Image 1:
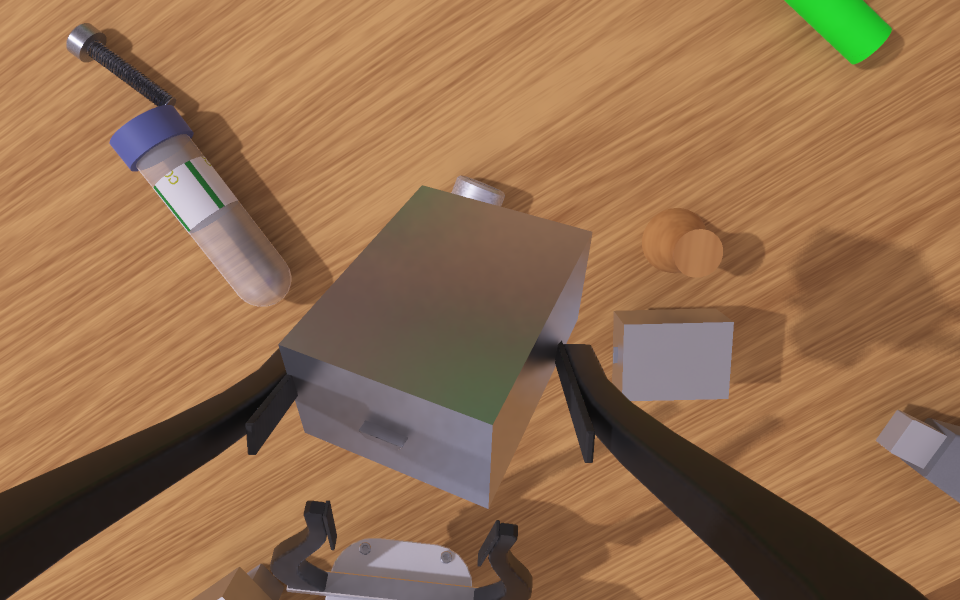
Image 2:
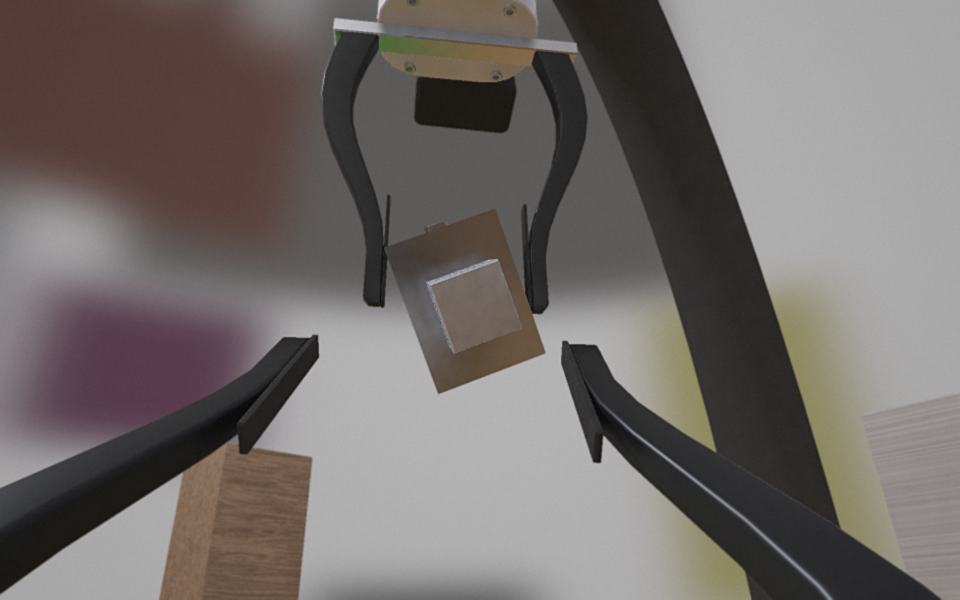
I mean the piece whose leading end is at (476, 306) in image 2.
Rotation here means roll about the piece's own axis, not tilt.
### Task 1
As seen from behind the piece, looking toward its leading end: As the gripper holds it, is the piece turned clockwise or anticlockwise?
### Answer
Clockwise
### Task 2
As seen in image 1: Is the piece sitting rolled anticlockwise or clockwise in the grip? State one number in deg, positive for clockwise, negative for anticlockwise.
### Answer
23
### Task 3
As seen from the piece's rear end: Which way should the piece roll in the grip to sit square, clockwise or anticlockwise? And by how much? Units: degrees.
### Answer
Anticlockwise, 23 deg
